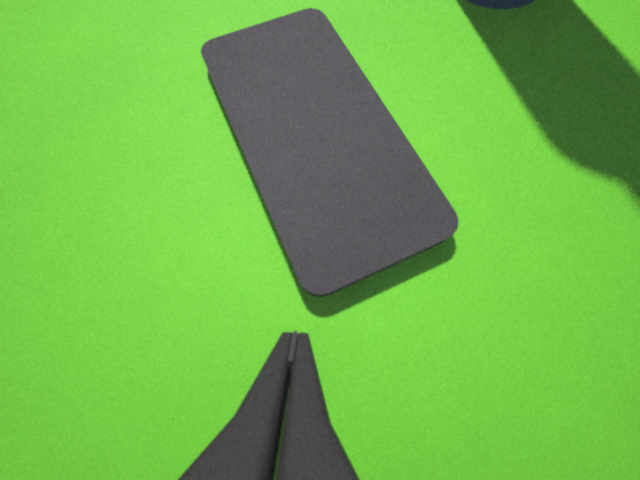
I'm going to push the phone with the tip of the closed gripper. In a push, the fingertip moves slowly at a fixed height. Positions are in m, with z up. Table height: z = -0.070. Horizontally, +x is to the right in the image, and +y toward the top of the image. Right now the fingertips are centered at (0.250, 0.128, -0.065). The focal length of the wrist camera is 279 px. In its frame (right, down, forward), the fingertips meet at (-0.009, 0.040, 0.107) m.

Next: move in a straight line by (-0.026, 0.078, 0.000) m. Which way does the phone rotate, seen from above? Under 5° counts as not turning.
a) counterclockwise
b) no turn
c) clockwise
b

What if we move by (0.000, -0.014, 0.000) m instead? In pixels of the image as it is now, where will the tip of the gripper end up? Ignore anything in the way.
(294, 386)
